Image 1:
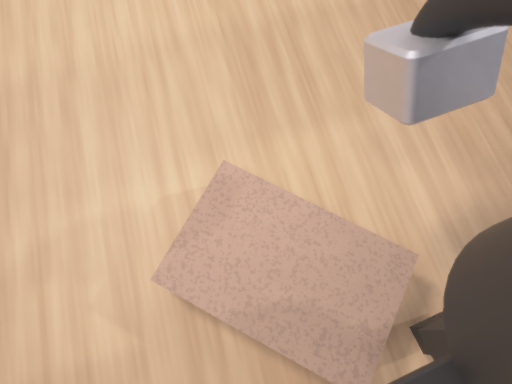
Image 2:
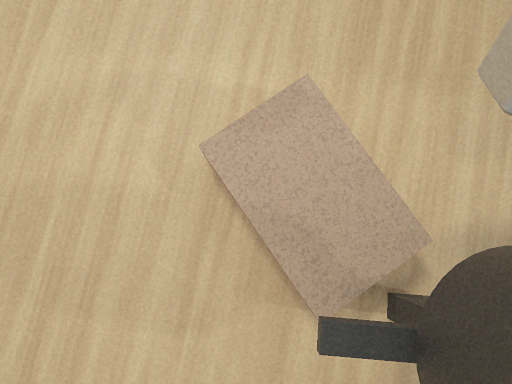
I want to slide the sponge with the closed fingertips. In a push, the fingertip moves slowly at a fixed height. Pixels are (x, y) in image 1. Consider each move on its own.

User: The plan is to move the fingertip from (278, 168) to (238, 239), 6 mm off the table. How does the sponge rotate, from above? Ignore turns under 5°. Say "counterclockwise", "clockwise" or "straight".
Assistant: counterclockwise

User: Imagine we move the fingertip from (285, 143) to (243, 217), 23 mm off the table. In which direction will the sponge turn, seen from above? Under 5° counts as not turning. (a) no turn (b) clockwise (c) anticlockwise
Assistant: c

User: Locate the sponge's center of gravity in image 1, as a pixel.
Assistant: (283, 271)

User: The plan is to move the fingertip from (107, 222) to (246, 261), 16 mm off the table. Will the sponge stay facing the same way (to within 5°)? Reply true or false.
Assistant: true

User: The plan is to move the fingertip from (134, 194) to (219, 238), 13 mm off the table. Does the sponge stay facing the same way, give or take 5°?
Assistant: Yes

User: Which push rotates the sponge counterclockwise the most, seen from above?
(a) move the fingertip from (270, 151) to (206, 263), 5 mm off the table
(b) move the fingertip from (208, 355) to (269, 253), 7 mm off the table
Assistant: (a)

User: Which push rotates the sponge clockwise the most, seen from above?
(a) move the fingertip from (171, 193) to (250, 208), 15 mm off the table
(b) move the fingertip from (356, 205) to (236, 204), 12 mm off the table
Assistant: (a)
